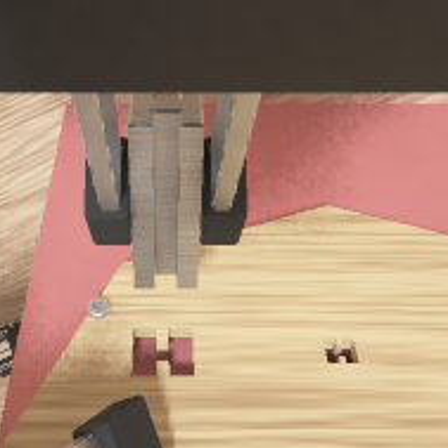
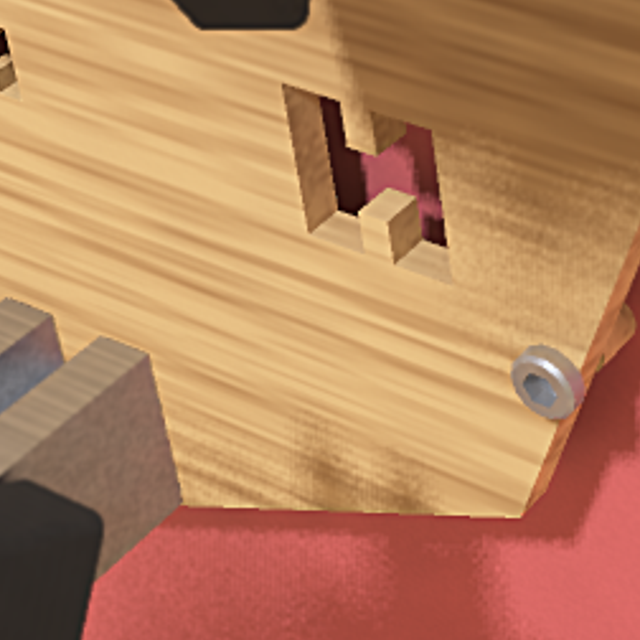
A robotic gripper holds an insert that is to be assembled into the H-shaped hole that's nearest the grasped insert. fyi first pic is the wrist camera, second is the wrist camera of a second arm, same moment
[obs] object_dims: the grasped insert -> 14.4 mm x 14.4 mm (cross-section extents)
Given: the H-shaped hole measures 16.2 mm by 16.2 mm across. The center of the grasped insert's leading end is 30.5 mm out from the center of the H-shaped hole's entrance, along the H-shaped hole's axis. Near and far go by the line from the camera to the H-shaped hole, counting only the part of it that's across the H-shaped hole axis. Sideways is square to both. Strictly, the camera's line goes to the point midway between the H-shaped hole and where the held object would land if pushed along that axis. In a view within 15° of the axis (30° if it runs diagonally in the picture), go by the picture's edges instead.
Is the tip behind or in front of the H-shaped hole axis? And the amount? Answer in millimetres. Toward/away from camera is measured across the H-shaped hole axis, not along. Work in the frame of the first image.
0.3 mm behind
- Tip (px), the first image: (165, 268)
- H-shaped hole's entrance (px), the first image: (162, 350)
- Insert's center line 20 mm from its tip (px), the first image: (165, 203)
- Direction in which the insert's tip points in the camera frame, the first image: [0.00, 0.75, 0.66]
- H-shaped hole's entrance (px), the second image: (367, 184)
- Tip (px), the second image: (101, 394)
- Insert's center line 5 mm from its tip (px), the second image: (51, 435)
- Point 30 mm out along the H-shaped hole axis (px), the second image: (113, 392)
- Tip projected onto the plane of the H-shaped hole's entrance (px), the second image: (360, 184)
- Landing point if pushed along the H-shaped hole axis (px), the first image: (165, 350)

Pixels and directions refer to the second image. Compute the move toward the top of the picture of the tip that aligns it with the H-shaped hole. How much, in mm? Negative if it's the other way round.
-0.4

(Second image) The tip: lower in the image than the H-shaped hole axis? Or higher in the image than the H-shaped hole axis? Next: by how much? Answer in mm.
0.4 mm higher
